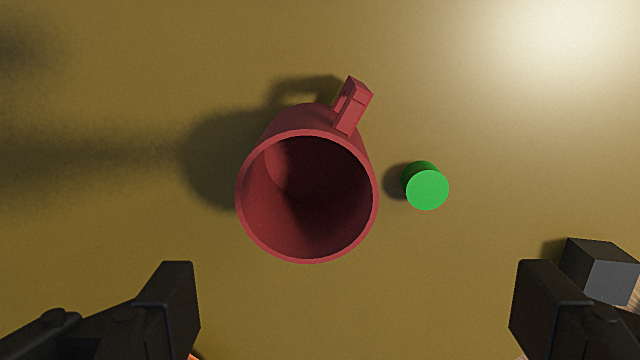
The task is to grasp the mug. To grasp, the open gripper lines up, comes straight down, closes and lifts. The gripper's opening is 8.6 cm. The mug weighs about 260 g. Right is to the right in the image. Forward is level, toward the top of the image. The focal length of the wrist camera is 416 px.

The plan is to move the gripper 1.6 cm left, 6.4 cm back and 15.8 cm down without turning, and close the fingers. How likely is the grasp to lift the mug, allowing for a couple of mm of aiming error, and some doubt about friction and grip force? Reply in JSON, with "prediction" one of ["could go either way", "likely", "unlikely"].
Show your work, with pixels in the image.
Open fingertips: [250, 242] and [376, 241]
Their height above the table: 7.0 cm
Way in: clear.
The fingers overlap it by 3.2 cm from their tips.
They meet a corner or a slope.
That's too steep for friction to hold.
Answer: {"prediction": "unlikely"}
